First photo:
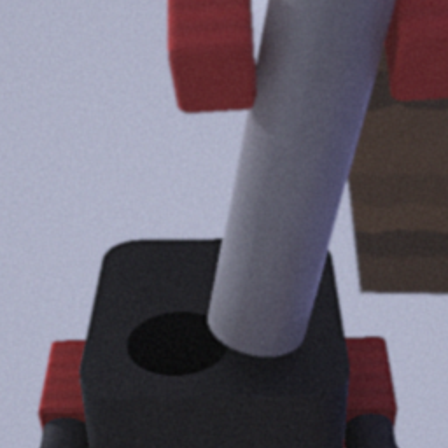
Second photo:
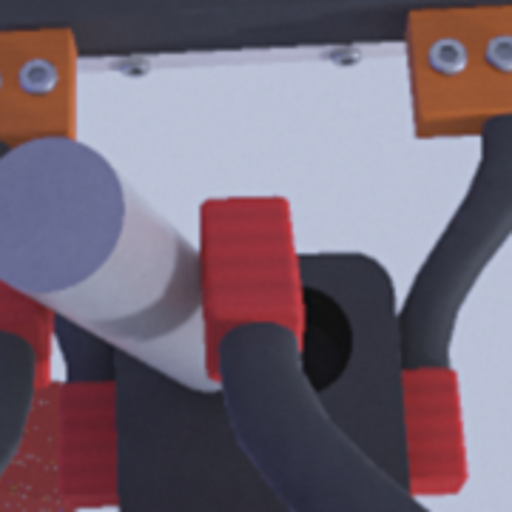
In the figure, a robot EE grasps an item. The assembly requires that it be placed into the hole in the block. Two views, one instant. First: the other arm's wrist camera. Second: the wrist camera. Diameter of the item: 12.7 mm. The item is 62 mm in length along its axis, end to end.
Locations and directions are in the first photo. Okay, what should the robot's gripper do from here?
Swing the item's rear end 10° to the left, pivoting on its leading end. Shift the item 10.3 mm to the left and 0.6 mm further from the camera. Then guide it straight in.
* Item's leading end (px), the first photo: (256,324)
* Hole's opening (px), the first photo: (177,342)
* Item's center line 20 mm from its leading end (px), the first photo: (287,190)
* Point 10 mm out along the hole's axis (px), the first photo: (174,280)
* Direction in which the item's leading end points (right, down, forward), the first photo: [-0.18, 0.80, 0.58]
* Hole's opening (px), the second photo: (297,340)
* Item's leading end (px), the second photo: (210,337)
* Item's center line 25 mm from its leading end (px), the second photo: (160,298)
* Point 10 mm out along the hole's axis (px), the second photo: (299,325)
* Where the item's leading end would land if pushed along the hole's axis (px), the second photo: (211,341)
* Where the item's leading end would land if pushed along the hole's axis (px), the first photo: (256,342)
